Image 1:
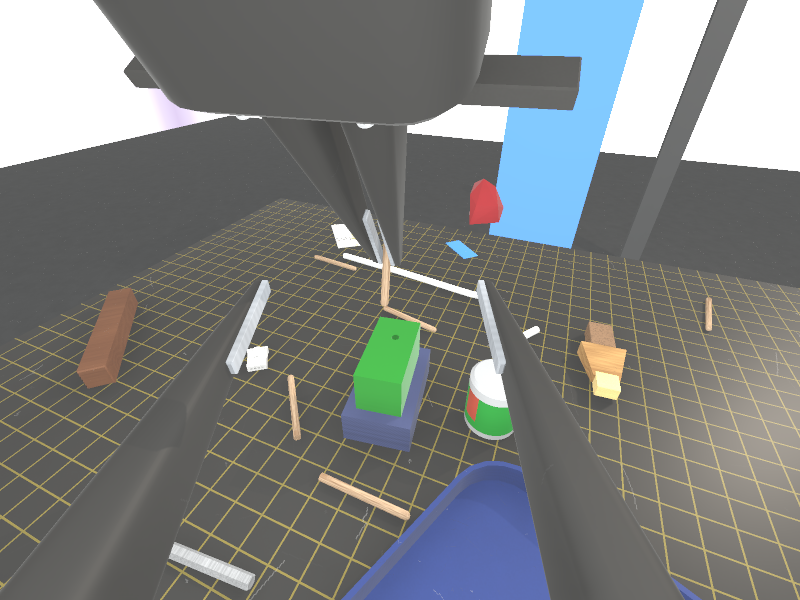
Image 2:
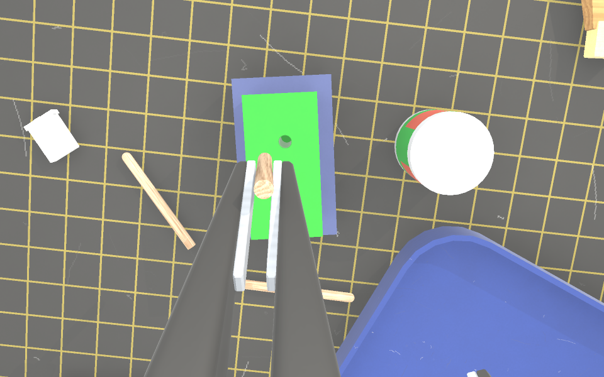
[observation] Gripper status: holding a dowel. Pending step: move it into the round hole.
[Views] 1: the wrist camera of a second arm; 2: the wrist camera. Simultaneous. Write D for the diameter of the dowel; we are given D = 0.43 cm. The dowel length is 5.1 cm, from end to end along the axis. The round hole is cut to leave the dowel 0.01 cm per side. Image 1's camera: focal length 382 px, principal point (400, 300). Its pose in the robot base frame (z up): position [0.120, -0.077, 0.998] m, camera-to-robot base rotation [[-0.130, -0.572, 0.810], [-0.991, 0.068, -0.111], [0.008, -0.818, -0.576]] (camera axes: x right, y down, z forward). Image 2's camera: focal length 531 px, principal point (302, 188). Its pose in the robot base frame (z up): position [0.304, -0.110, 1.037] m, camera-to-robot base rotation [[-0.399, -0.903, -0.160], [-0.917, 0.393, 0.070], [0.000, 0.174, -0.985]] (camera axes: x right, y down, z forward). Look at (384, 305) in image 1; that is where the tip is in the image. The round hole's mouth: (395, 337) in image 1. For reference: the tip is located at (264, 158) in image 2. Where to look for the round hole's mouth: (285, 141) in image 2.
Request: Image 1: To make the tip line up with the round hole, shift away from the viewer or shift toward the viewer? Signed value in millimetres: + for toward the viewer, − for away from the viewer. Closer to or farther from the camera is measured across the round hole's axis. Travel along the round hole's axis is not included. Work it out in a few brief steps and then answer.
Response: Tip at (384, 305), round hole at (395, 337)
Gap along the axis ≈ 24.2 mm
Pushed straight in, it lands at (385, 338)
Its miss has a component of 1.5 px toward the viewer
Scale that way ≈ 1.11 px/mm
Offset = 1.5 / 1.11 = 1.4 mm
=> -1.4
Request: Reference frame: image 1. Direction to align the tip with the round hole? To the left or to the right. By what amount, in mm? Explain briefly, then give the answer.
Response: Tip at (384, 305), round hole at (395, 337)
Gap along the axis ≈ 24.2 mm
Pushed straight in, it lands at (385, 338)
Its miss has a component of 10.4 px to the left
Scale that way ≈ 1.69 px/mm
Offset = 10.4 / 1.69 = 6.2 mm
=> 6.2 mm right
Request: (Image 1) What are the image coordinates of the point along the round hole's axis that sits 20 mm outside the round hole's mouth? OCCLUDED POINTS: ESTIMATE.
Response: (395, 310)
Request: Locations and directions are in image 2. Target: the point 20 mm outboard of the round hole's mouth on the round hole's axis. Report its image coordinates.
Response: (283, 147)
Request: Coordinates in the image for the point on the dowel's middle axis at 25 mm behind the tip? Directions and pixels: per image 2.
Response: (264, 170)
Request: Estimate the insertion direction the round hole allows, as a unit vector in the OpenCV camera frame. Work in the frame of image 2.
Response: [0.00, -0.17, 0.98]
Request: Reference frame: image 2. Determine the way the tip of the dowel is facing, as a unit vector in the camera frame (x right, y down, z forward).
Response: [-0.06, -0.18, 0.98]
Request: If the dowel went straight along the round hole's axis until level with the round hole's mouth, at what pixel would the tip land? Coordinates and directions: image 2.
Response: (269, 150)
